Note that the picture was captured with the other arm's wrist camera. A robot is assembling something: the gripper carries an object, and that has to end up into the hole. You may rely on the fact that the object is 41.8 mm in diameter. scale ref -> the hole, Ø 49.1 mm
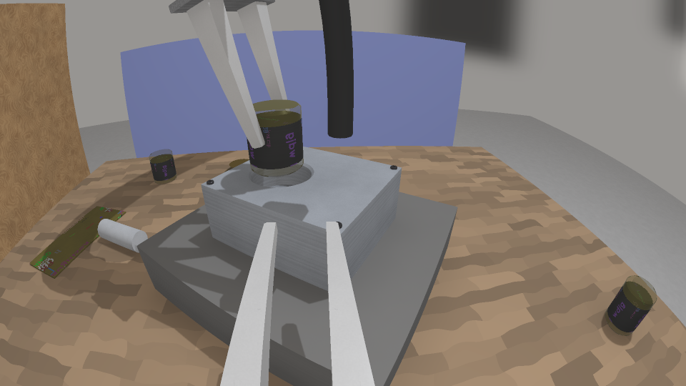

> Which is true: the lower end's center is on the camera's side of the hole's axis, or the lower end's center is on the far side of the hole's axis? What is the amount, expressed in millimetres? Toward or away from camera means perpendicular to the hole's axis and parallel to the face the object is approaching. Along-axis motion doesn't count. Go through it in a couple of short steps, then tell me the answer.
Lower end at (277, 165), hole at (281, 172)
Gap along the axis ≈ 7.9 mm
Pushed straight in, it lands at (277, 175)
Its miss has a component of 2.3 px towards the camera
Scale that way ≈ 0.51 px/mm
Offset = 2.3 / 0.51 = 4.5 mm
Final answer: Camera's side, 4.5 mm
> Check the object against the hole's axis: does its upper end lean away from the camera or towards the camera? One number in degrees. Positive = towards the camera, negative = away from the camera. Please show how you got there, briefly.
If it were straight, the object would be seen about 67° from end-on
It's seen about 65° from end-on
Its upper end leans 67 - 65 = 2° towards the camera, so its lower end points away from the camera
Final answer: 2
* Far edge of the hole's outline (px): (280, 161)
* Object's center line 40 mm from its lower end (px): (273, 116)
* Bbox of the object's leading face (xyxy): [253, 156, 301, 177]
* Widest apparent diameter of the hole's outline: 60 px
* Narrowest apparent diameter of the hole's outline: 25 px
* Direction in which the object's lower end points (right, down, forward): [-0.01, 0.86, 0.51]
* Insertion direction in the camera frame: [-0.03, 0.88, 0.47]
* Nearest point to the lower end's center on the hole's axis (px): (280, 163)
